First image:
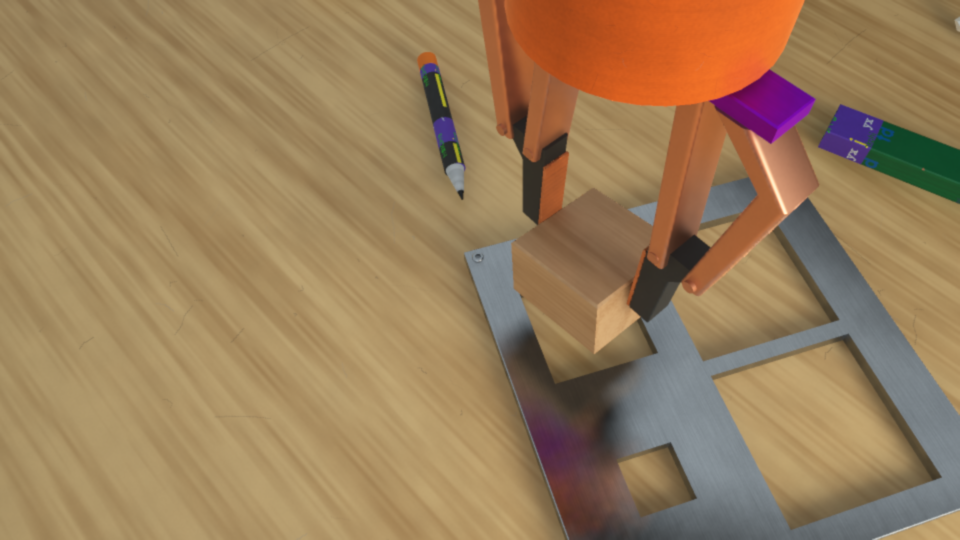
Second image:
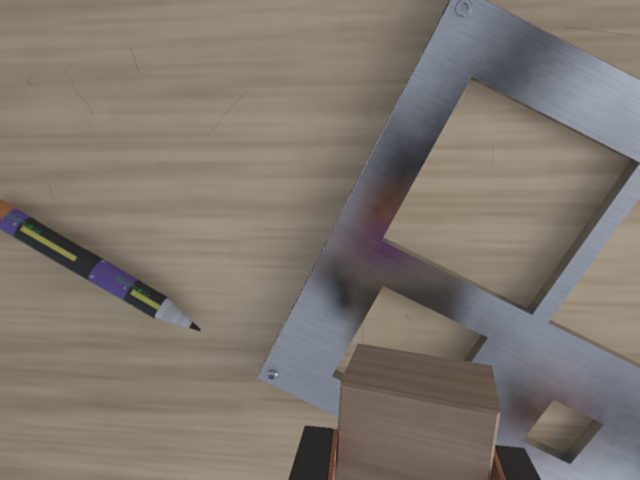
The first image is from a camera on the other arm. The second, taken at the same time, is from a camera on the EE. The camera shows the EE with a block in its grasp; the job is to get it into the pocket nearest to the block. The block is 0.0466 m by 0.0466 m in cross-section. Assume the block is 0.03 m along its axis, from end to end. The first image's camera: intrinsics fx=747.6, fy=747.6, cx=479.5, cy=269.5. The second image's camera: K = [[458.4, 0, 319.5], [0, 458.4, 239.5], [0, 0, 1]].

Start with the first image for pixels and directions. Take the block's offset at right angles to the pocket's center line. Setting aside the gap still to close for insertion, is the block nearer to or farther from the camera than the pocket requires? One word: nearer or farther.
nearer

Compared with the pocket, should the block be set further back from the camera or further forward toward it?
Further back

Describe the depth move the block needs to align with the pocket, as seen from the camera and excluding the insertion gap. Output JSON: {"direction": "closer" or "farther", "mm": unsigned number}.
{"direction": "farther", "mm": 3}

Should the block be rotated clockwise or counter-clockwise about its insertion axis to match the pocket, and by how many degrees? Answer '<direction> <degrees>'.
clockwise 24

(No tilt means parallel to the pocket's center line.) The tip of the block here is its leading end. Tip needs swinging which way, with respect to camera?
Away from the camera.

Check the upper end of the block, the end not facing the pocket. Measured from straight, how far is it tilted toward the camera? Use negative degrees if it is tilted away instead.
-8°

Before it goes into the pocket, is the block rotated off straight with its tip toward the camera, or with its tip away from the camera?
It's rotated with its tip toward the camera.

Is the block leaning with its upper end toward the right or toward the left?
Its upper end is leaning toward the left.

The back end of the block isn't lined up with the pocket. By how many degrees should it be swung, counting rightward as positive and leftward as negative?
+6°
